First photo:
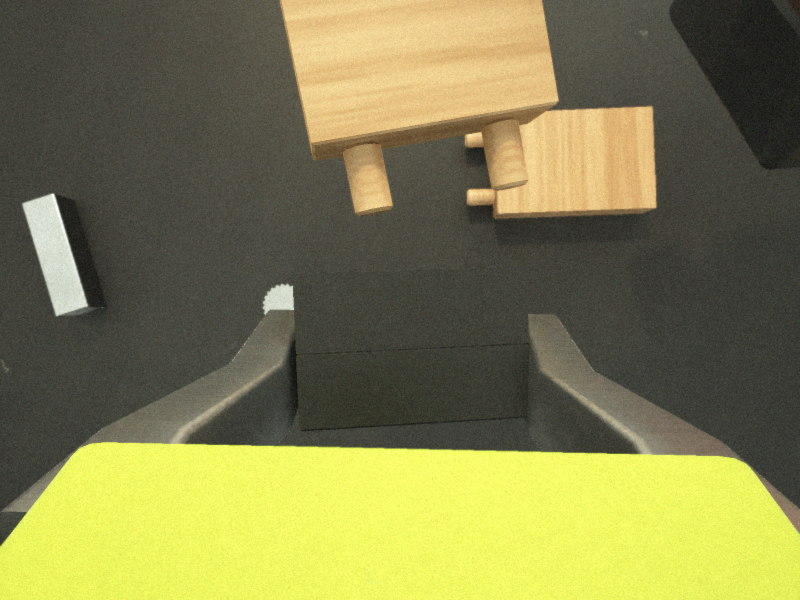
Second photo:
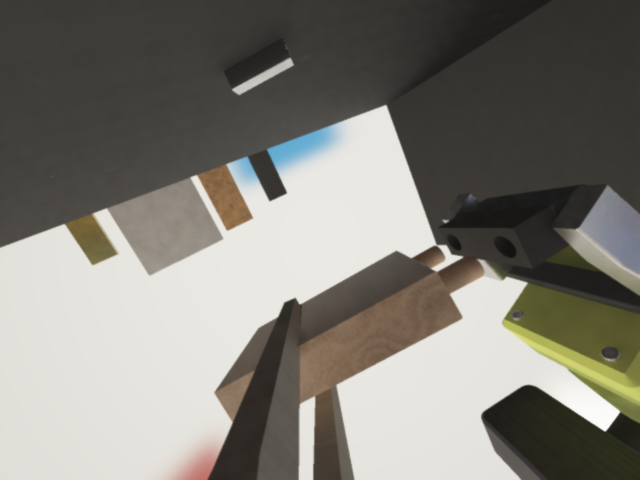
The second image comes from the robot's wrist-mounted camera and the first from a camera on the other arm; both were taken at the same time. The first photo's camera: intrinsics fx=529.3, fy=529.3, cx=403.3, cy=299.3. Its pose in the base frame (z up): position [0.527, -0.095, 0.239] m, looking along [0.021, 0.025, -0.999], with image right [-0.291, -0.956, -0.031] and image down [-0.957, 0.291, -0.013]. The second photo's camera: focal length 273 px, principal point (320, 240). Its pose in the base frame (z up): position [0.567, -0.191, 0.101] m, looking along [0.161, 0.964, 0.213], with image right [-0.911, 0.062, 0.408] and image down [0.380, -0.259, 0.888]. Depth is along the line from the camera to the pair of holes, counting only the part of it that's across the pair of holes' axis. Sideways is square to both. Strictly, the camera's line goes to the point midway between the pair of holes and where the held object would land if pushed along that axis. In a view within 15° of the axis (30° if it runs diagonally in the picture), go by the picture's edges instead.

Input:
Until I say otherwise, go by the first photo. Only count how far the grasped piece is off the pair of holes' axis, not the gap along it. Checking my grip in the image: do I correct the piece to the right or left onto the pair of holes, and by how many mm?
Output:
Left, 7 mm

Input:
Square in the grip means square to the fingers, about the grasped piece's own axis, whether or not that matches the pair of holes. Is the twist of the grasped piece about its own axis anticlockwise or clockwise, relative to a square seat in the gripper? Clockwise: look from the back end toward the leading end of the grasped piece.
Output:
Anticlockwise

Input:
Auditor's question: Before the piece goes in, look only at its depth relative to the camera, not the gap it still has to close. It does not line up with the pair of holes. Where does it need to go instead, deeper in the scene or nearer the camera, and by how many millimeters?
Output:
Nearer the camera, 4 mm

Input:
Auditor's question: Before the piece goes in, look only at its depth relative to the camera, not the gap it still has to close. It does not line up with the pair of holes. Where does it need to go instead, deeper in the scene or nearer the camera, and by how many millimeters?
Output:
Nearer the camera, 4 mm

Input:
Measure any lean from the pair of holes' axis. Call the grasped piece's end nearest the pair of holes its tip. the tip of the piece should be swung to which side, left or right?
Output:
left

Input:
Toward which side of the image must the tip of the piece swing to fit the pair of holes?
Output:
Left

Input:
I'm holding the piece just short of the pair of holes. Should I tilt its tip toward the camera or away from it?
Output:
Toward the camera.

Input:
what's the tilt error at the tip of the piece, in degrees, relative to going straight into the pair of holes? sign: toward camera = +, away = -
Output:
-2°

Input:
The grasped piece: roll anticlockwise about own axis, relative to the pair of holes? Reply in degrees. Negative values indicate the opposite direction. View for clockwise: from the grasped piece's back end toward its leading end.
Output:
3
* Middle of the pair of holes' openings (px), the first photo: (408, 269)
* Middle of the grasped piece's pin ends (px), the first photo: (443, 200)
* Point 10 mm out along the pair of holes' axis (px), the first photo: (406, 212)
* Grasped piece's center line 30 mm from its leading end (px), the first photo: (411, 30)
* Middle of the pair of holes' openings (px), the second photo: (476, 244)
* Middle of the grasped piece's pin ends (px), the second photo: (456, 257)
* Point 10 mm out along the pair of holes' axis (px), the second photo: (452, 258)
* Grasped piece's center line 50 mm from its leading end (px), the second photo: (321, 331)
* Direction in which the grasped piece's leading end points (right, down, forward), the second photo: [0.86, -0.50, -0.09]
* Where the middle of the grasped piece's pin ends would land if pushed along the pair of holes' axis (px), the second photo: (487, 238)
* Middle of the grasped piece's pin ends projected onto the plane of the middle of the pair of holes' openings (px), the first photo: (445, 268)
